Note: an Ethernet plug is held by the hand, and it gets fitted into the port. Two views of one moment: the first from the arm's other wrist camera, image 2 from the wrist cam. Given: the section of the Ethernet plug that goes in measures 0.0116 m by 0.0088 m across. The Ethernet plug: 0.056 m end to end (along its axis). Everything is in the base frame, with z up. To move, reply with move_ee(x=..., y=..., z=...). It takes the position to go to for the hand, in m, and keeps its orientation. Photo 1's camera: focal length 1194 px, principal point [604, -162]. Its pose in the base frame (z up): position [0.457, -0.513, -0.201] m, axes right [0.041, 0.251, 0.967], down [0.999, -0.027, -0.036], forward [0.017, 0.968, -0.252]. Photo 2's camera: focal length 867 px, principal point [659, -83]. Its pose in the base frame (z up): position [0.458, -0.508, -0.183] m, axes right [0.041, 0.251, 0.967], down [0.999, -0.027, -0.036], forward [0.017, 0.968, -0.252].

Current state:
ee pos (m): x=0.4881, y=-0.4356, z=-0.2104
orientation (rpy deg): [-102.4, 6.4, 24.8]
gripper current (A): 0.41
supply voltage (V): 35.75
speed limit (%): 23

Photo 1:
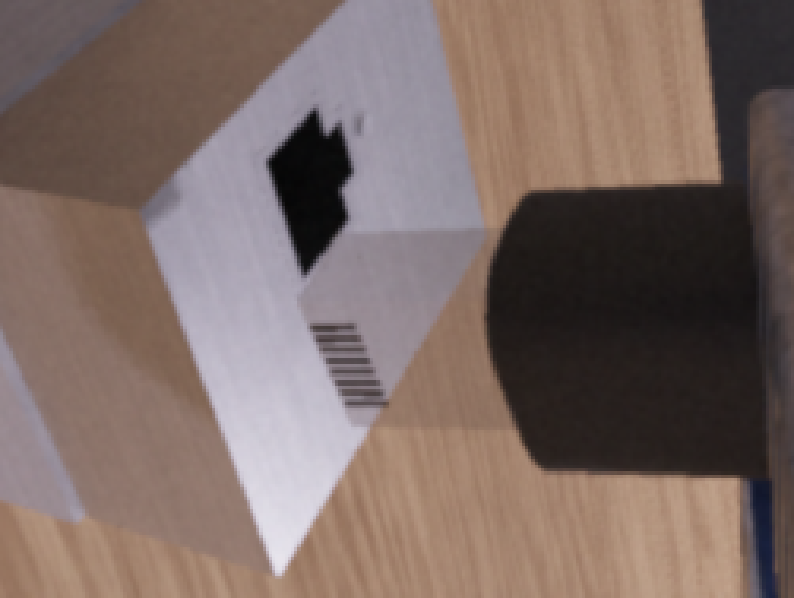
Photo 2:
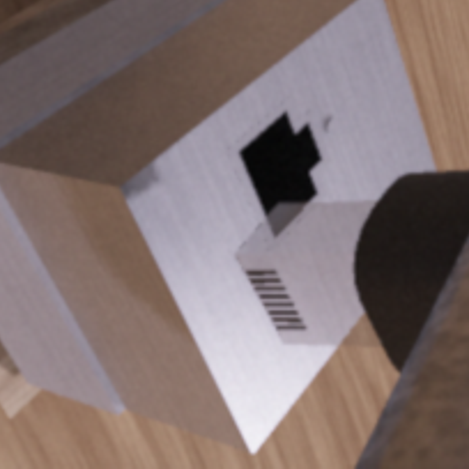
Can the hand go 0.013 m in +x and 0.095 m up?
move_ee(x=0.5011, y=-0.4356, z=-0.1154)
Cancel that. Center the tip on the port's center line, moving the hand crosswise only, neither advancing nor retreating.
move_ee(x=0.4826, y=-0.4258, z=-0.2088)
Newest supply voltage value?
35.75 V
